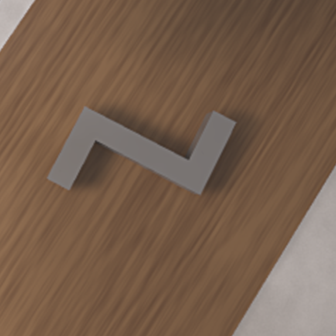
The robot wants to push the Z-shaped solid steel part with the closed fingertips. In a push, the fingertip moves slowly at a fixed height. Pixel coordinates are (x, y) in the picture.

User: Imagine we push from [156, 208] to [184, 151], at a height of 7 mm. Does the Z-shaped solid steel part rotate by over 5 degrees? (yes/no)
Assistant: yes
